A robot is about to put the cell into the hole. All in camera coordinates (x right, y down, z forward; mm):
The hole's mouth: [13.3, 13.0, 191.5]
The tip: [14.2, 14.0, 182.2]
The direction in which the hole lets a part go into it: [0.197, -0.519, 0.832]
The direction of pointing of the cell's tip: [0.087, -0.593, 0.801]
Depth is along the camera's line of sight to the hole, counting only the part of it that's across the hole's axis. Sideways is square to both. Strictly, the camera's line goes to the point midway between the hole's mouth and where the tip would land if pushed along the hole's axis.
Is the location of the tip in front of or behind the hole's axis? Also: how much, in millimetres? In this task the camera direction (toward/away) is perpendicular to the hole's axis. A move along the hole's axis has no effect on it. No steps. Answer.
in front, 4.4 mm
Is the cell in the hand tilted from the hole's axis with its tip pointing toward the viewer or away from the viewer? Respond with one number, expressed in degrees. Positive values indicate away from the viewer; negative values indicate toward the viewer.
-4
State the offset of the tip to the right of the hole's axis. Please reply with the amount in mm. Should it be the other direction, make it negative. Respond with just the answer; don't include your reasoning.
1.9
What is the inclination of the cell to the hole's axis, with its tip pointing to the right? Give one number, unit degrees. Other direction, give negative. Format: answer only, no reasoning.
-7
